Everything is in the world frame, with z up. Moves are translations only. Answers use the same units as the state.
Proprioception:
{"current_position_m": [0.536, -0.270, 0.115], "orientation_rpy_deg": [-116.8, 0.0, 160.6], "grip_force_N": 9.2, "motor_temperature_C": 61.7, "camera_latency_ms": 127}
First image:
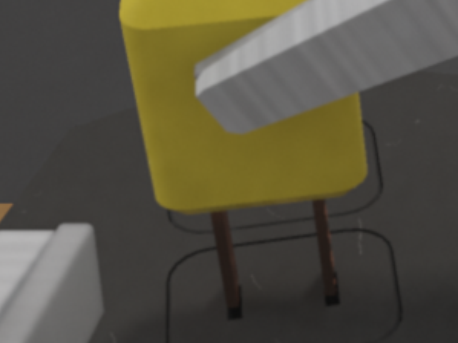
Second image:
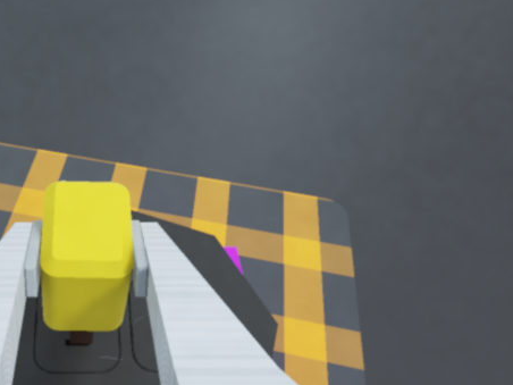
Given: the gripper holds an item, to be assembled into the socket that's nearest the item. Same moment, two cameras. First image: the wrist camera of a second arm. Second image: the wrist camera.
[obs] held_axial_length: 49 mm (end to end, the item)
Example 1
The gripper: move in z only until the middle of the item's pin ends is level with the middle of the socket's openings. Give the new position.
[0.536, -0.270, 0.115]
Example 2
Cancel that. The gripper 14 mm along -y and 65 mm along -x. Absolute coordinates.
[0.471, -0.284, 0.115]
